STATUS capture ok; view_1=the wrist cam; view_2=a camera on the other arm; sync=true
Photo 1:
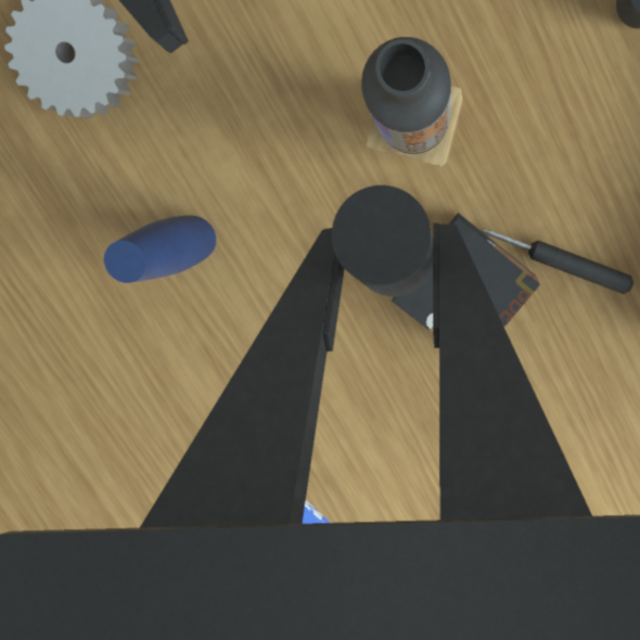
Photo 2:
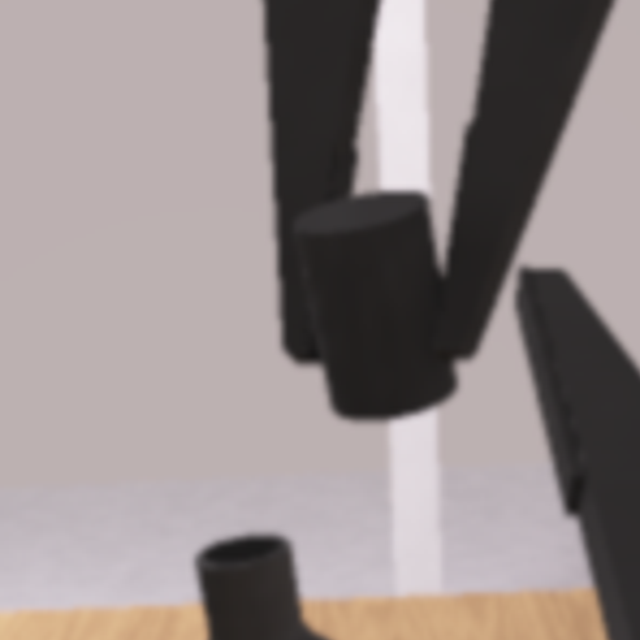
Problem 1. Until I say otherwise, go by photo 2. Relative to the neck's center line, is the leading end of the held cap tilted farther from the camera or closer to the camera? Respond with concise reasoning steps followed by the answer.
If it were straight, the held cap would be seen about 77° from end-on
It's seen about 69° from end-on
Its tail end leans 77 - 69 = 8° closer to the camera, so its leading end points farther from the camera
Answer: farther
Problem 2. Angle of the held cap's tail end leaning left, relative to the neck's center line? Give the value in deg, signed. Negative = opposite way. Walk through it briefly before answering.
Leading end at (394, 396)
20 mm back along its center line: (370, 264)
If it were straight, that would be at (376, 259)
The difference has a component of 7.4 px left
At about 7.14 px/mm, that's 7.4 / 7.14 = 1.0 mm
Its tail end leans asin(1.0 / 20) = 3° that way, so its leading end points right
Answer: 3
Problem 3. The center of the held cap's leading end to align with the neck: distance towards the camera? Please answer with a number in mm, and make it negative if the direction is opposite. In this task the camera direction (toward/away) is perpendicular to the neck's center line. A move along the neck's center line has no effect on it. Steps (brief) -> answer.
Photo 2: leading end at (394, 396), neck at (242, 549)
Photo 1: leading end at (393, 254), neck at (402, 67)
Let g be the gap along the axis, d the offset away from photo 2's camera, and s the offset to the right in photo 2
s ≈ 23.4 mm
In photo 2 it looks 18.3 mm out along the axis: 0.95 g + 0.3 d - 0.02 s = 18.3
In photo 1 it looks -37.8 mm out along the axis: 0.22 g - 0.92 d - 0.31 s = -37.8
Solving: g = 8.6 mm, d = 35.3 mm
Answer: 35.3
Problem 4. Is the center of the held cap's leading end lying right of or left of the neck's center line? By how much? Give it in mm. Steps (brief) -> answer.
Leading end at (394, 396), neck at (242, 549)
Gap along the axis ≈ 8.5 mm
Pushed straight on, it lands at (401, 452)
Its miss has a component of 170.7 px right
Scale that way ≈ 7.3 px/mm
Offset = 170.7 / 7.3 = 23.4 mm
Answer: 23.4 mm right
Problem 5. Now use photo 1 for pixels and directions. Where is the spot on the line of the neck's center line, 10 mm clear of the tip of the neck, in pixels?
(400, 56)
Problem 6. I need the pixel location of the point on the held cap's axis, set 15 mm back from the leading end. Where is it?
(387, 244)
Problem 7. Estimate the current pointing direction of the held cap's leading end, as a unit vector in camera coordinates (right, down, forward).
[0.03, -0.01, 1.00]
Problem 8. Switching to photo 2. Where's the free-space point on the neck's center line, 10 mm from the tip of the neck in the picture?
(229, 474)
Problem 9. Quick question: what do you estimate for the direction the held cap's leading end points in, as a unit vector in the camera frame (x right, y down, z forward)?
[0.22, 0.88, 0.43]
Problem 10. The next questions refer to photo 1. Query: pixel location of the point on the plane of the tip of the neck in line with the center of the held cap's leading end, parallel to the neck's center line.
(396, 254)
